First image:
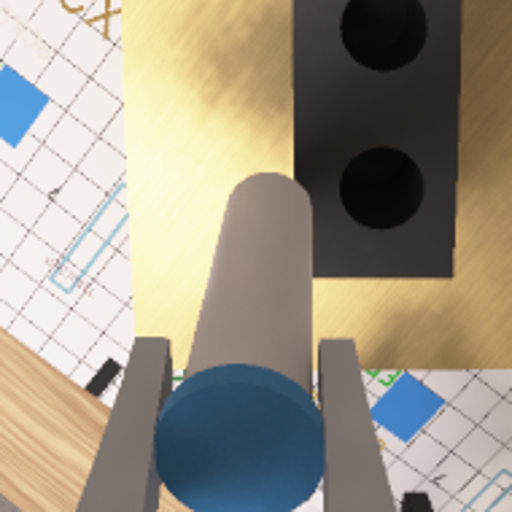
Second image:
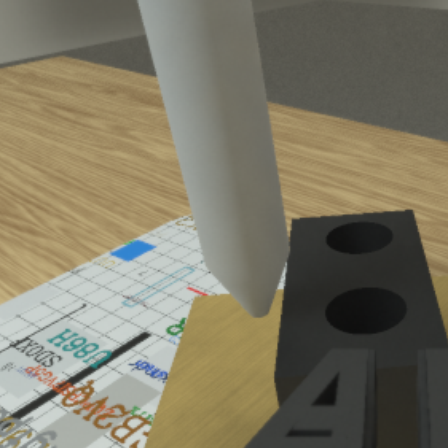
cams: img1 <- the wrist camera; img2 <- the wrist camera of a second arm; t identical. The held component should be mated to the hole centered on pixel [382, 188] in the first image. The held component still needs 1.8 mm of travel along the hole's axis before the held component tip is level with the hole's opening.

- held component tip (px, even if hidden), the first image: (272, 187)
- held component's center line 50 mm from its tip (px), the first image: (262, 269)
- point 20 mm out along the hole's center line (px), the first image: (388, 209)
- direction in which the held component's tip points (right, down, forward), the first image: [0.04, -0.34, 0.94]
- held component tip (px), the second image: (259, 311)
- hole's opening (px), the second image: (366, 309)
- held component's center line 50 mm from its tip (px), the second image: (222, 130)
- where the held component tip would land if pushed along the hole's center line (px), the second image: (260, 317)
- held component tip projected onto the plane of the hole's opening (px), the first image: (272, 186)

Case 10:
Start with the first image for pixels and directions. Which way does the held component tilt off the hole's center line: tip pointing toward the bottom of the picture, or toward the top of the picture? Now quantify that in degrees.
up, 5 degrees

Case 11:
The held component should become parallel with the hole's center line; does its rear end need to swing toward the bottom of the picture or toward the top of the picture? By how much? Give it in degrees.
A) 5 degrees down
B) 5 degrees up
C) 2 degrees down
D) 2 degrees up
B

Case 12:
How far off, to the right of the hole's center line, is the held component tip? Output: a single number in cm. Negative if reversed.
-2.7

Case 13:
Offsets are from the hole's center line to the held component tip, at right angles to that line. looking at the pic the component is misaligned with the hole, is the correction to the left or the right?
to the right

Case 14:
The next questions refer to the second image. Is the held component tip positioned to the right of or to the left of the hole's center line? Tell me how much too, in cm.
left, 2.7 cm
